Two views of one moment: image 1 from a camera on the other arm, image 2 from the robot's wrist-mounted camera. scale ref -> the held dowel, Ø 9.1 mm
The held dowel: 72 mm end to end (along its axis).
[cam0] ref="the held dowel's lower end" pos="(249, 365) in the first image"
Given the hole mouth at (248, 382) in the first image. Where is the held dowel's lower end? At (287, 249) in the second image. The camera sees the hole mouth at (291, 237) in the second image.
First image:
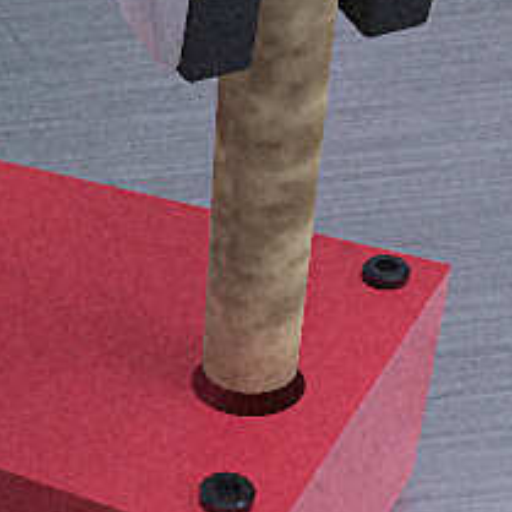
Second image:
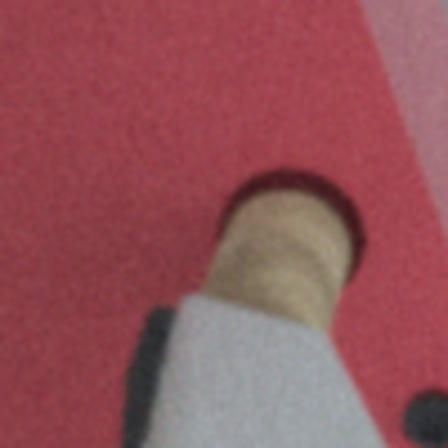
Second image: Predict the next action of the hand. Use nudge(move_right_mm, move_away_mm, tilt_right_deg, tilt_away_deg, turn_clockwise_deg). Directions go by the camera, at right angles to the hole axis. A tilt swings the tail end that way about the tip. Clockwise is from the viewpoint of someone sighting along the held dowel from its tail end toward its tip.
nudge(0.0, 0.0, 0, 0, 0)
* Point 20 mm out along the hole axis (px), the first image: (263, 200)
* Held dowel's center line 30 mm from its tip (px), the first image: (273, 69)
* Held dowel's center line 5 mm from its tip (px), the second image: (277, 277)
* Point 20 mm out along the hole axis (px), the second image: (247, 360)
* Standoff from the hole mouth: 0.0021 m
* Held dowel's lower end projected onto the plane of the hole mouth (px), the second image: (291, 237)
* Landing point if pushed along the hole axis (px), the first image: (248, 382)
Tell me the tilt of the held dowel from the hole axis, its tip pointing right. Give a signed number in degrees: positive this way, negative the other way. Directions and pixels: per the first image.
0
